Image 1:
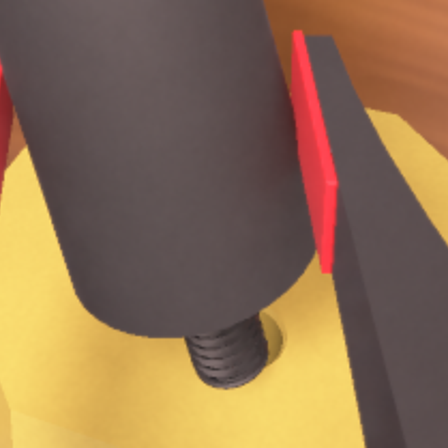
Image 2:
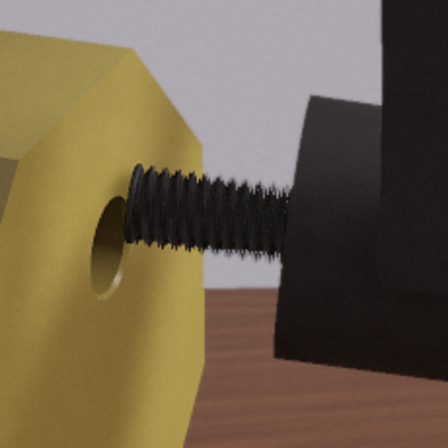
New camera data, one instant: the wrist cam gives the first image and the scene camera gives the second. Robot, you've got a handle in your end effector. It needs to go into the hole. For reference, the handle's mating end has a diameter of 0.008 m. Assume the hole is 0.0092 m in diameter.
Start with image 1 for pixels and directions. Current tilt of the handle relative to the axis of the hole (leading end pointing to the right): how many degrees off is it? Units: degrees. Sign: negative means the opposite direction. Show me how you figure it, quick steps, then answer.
Leading end at [231, 359]
30 mm back along its center line: [156, 109]
If it were straight, that would be at [233, 100]
The difference has a component of 77.3 px to the left
At about 10.84 px/mm, that's 77.3 / 10.84 = 7.1 mm
Its back end leans asin(7.1 / 30) = 14° that way, so its leading end points to the right
Answer: 14
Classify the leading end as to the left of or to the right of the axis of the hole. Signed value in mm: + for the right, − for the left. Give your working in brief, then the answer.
Leading end at [231, 359], hole at [238, 333]
Gap along the axis ≈ 1.0 mm
Pushed straight in, it lands at [231, 367]
Its miss has a component of 6.6 px to the left
Scale that way ≈ 9.79 px/mm
Offset = 6.6 / 9.79 = 0.7 mm
Answer: -0.7
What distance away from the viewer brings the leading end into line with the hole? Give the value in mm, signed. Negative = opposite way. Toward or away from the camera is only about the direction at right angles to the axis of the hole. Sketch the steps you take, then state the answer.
Image 1: leading end at [231, 359], hole at [238, 333]
Image 2: leading end at [130, 203], hole at [110, 248]
Let g be the gap along the axis, d the offset away from image 1's camera, and s the offset to the right in image 1
s ≈ -0.7 mm
In image 1 it looks -2.4 mm out along the axis: 0.72 g + 0.69 d = -2.4
In image 2 it looks -4.5 mm across the axis (down is positive): 1.0 d + 0.04 s = -4.5
Solving: g = 1.0 mm, d = -4.5 mm
Answer: 4.5
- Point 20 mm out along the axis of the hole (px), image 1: [240, 171]
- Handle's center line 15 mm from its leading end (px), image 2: [288, 225]
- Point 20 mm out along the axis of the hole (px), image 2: [312, 283]
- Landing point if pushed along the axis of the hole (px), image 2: [120, 201]
